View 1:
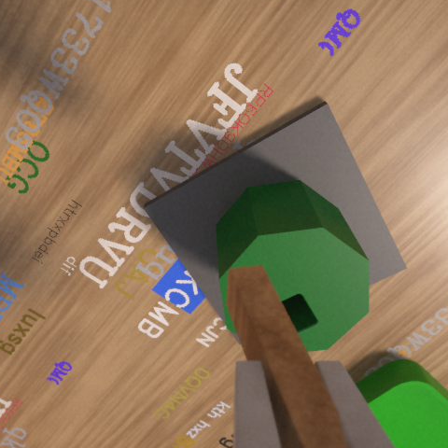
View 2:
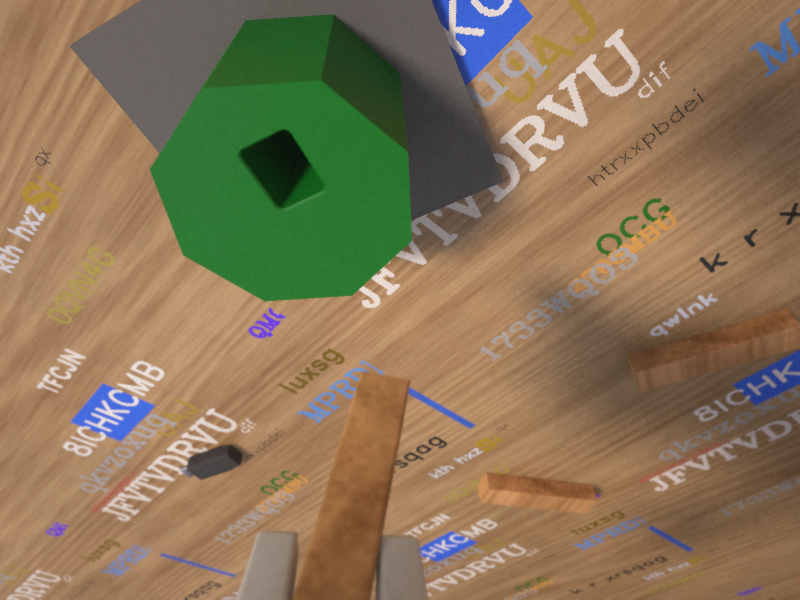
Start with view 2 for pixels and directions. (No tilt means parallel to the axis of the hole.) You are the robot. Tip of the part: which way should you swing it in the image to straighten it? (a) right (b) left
b
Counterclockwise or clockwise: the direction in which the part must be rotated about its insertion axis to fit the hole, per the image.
counterclockwise
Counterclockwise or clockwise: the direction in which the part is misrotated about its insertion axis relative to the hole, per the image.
clockwise
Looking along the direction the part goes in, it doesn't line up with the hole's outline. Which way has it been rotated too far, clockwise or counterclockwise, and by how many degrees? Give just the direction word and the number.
clockwise 32
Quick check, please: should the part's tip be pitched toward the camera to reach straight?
Yes
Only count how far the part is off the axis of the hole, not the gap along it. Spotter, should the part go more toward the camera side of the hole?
Yes
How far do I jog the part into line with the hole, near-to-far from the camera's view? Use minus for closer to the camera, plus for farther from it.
-33.0 mm
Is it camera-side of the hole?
No.
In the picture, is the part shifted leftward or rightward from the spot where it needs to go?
It's shifted rightward.
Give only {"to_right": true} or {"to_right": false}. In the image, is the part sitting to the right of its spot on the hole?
{"to_right": true}
